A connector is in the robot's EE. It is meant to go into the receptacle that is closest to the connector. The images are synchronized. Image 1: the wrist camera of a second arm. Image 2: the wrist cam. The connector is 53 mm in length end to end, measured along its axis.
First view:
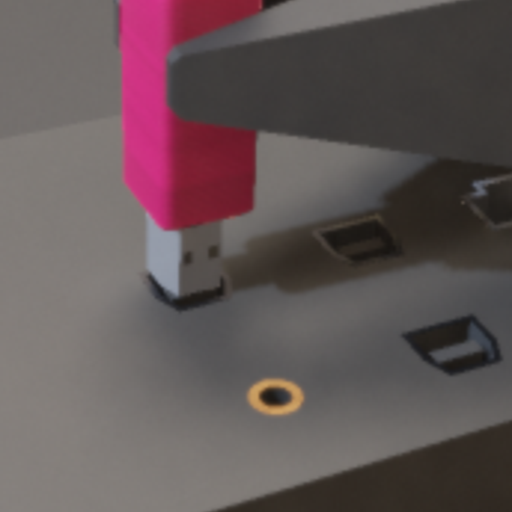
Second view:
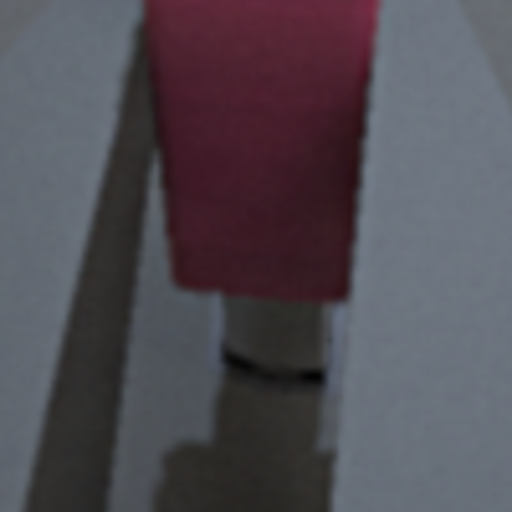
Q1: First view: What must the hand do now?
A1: It's lined up and straight, so guide it straight in.
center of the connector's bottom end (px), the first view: (188,277)
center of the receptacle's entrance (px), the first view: (190,284)
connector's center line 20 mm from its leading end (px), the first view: (189,140)
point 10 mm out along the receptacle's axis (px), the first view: (190,218)
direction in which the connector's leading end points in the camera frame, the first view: [-0.05, 0.79, 0.60]
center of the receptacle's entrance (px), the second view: (277,331)
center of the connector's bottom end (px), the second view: (279,321)
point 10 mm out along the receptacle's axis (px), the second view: (274,256)
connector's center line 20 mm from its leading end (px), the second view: (273,157)
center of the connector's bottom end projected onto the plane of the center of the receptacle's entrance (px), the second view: (279,329)
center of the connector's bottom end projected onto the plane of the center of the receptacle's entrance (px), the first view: (188,284)
